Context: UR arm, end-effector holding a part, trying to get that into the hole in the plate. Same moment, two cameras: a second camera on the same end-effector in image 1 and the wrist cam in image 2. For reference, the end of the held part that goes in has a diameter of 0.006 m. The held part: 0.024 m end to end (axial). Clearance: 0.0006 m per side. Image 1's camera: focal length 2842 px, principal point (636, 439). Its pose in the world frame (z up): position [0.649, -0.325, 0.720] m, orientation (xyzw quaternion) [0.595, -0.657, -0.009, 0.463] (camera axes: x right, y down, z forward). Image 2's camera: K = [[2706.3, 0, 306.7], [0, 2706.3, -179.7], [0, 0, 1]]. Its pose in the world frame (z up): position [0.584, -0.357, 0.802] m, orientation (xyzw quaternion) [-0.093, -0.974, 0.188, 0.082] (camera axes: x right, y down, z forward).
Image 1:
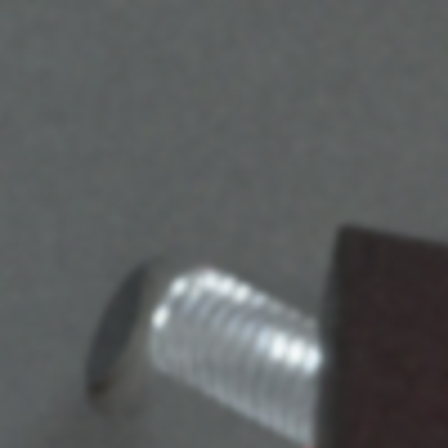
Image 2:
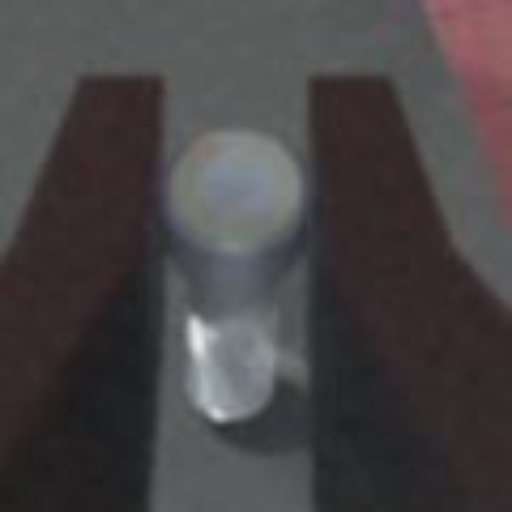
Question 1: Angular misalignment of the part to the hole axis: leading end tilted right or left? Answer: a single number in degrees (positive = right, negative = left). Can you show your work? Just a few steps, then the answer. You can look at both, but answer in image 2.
Leading end at (230, 382)
20 mm back along its center line: (234, 218)
If it were straight, that would be at (228, 186)
The difference has a component of 6.2 px right
At about 15.85 px/mm, that's 6.2 / 15.85 = 0.4 mm
Its back end leans asin(0.4 / 20) = 1° that way, so its leading end points left
Answer: -1
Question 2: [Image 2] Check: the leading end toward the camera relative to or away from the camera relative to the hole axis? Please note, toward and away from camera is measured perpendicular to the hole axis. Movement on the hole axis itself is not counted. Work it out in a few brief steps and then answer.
Image 2: leading end at (230, 382), hole at (267, 401)
Image 1: leading end at (183, 317), hole at (133, 336)
Let g be the gap along the axis, d the offset away from image 2's camera, and s the offset to the right in image 2
s ≈ -2.5 mm
In image 2 it looks 1.3 mm out along the axis: 0.6 g + 0.8 d + 0.01 s = 1.3
In image 1 it looks 2.0 mm out along the axis: 0.91 g + 0.37 d + 0.2 s = 2.0
Solving: g = 3.0 mm, d = -0.6 mm
Answer: toward
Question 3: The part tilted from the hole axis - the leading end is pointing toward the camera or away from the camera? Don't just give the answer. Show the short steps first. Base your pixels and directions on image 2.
Leading end at (230, 382)
20 mm back along its center line: (234, 218)
If it were straight, that would be at (228, 186)
The difference has a component of 30.2 px toward the camera
At about 12.04 px/mm, that's 30.2 / 12.04 = 2.5 mm
Its back end leans asin(2.5 / 20) = 7° that way, so its leading end points away from the camera
Answer: away
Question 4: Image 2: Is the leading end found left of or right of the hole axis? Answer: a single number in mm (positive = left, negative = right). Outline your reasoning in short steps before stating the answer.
Leading end at (230, 382), hole at (267, 401)
Gap along the axis ≈ 3.0 mm
Pushed straight in, it lands at (230, 409)
Its miss has a component of 36.8 px left
Scale that way ≈ 14.47 px/mm
Offset = 36.8 / 14.47 = 2.5 mm
Answer: 2.5
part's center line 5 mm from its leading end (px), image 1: (259, 356)
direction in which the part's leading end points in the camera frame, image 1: [-0.83, -0.42, 0.36]
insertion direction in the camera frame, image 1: [-0.89, -0.36, 0.26]
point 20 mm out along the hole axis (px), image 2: (268, 210)
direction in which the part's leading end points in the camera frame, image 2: [-0.04, 0.67, 0.74]
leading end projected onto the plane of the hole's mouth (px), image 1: (134, 297)
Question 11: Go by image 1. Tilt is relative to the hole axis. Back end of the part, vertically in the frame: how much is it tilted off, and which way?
4°, down
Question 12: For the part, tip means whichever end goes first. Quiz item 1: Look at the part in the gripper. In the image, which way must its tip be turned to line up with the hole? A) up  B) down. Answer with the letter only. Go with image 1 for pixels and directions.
B
